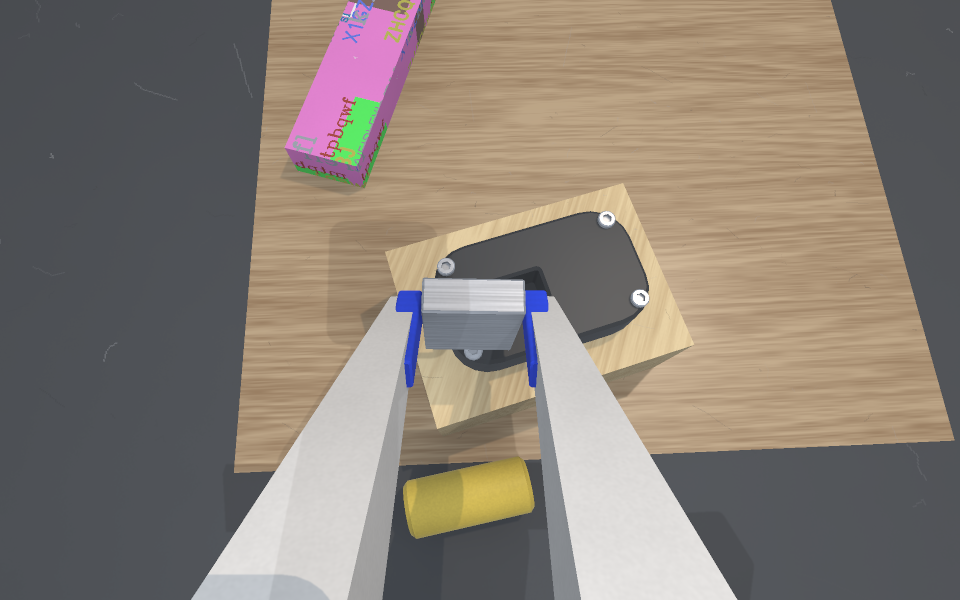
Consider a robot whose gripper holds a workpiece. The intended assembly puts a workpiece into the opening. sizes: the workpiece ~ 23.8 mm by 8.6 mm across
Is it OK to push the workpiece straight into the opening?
No. Swing the workpiece's back end 3 degrees nearer to the camera, pivoting on its lower end. Roll it 18 degrees anticlockwise, as seen from its back end. Move the workpiece 9.1 mm to the right and 14.8 mm further from the camera. Then slide it straight in.

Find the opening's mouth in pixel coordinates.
(504, 294)

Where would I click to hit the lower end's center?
(468, 335)

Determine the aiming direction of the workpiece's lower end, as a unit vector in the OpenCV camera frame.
[-0.06, 0.34, 0.94]

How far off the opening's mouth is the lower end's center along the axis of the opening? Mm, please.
4.4 mm

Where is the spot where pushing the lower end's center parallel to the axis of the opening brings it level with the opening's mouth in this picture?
(468, 338)

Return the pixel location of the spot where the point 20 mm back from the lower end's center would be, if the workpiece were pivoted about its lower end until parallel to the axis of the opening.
(468, 316)
